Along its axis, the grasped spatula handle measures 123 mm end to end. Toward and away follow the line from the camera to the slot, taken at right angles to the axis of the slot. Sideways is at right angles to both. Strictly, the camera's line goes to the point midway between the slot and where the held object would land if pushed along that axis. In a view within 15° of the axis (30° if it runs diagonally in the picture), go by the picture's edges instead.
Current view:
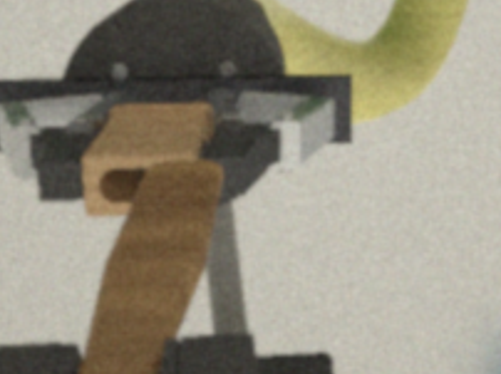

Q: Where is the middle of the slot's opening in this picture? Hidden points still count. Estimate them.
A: (139, 185)
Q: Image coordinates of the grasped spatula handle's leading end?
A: (187, 167)
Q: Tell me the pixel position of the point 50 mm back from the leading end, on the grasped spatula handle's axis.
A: (146, 293)
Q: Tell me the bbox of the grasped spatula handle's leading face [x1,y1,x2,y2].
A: [164, 159, 209, 175]
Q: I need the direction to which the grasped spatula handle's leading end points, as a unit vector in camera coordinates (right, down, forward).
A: [-0.08, -0.20, 0.98]
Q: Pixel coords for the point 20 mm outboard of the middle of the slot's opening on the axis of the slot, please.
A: (123, 221)
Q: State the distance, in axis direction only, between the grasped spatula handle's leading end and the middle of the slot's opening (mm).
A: 12.0 mm
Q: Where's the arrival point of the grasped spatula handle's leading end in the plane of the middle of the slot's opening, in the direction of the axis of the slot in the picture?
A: (192, 149)
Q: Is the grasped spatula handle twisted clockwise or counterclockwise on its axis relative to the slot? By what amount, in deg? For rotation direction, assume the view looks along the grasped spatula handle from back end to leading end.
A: 0.0°
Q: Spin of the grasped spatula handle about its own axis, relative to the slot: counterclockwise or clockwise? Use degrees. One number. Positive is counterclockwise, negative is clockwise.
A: 0.0
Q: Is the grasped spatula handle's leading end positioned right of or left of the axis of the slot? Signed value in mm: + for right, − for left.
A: 8.6
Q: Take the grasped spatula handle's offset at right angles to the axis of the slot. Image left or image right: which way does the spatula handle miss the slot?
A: Image right
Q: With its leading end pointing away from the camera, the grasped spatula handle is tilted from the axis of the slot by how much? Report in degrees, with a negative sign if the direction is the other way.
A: -2.5
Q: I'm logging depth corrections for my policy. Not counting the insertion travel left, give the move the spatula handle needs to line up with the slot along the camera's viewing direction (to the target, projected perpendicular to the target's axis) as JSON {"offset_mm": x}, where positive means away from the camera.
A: {"offset_mm": 12.6}
